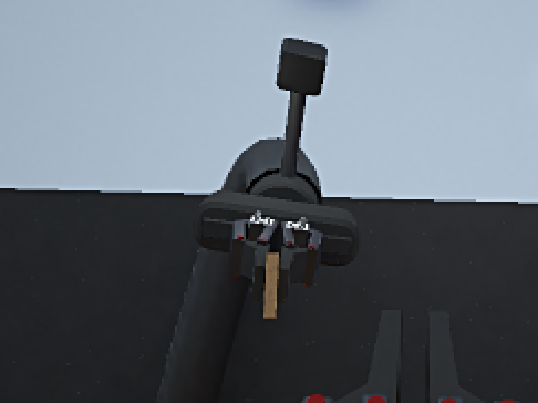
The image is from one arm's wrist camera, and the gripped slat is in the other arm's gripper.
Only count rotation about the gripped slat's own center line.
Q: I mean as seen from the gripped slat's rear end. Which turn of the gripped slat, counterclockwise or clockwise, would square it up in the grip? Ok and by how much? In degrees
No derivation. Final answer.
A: 5 deg counterclockwise
